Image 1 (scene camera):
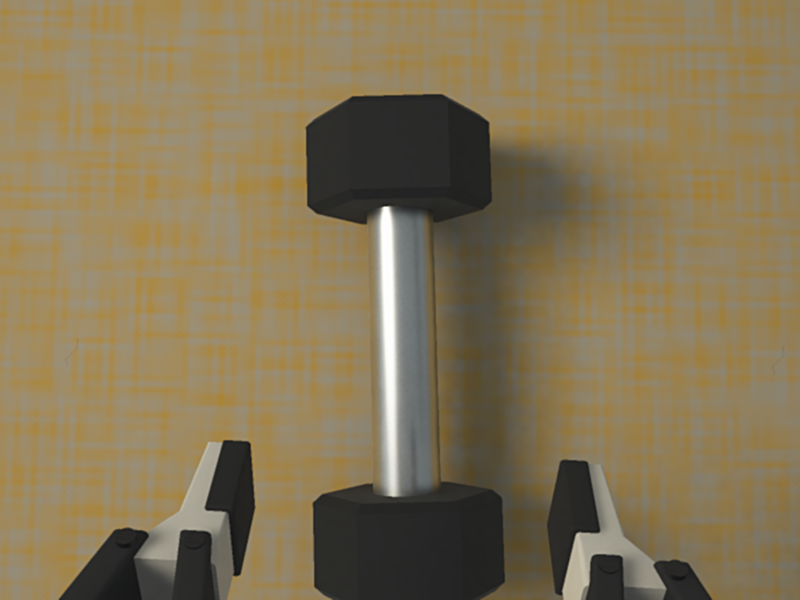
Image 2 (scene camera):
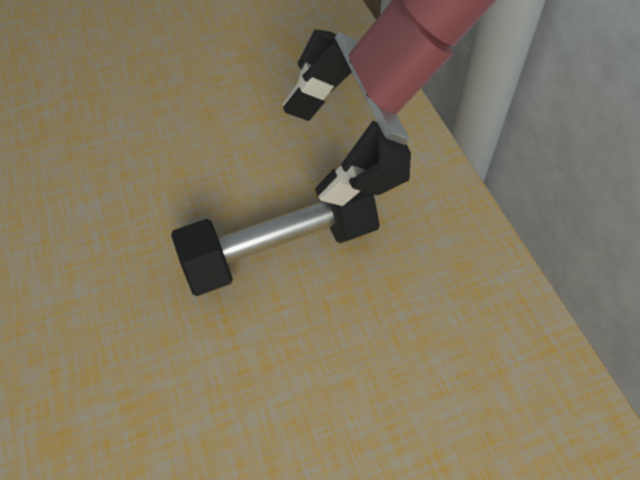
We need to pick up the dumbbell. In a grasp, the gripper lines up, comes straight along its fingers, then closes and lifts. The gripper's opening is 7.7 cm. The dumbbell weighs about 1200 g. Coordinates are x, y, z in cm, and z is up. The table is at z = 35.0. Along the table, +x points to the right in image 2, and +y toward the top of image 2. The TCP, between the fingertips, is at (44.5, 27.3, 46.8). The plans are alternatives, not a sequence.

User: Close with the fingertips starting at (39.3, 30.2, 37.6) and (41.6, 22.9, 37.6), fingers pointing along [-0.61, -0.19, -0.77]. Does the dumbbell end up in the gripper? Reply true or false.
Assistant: true

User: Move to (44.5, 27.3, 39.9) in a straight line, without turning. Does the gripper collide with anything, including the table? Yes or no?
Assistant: No
